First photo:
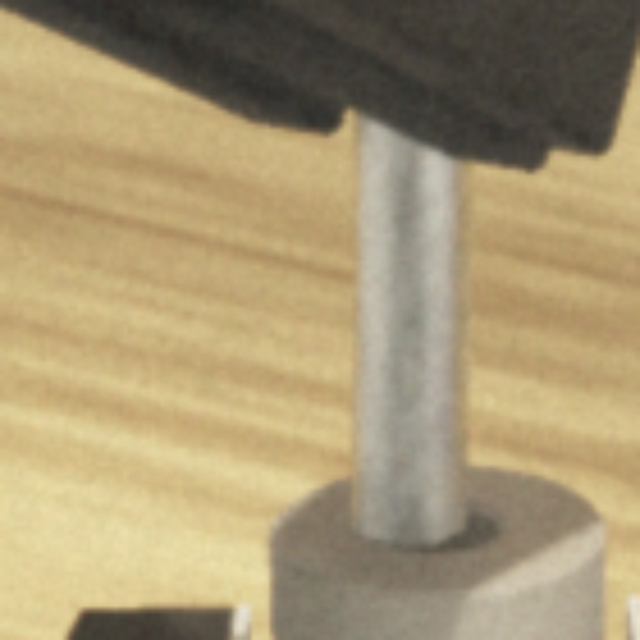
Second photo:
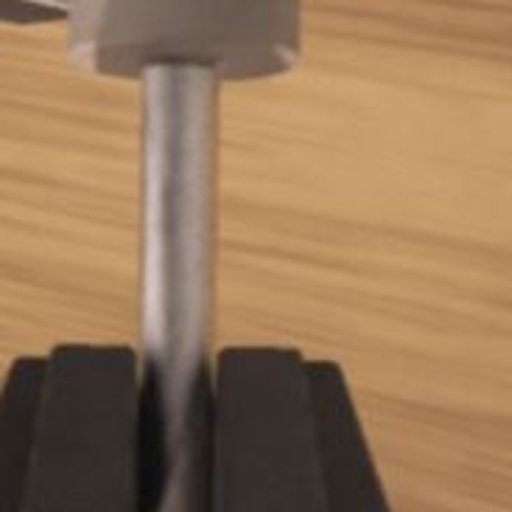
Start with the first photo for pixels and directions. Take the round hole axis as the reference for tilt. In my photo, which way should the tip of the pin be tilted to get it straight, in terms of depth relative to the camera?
Away from the camera
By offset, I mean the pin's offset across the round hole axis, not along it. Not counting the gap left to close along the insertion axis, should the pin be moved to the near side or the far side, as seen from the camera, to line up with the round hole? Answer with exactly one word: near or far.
far
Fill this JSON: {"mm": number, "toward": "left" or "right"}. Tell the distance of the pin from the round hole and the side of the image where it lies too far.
{"mm": 1.6, "toward": "left"}
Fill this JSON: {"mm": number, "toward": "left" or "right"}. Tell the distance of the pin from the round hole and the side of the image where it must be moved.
{"mm": 1.6, "toward": "right"}
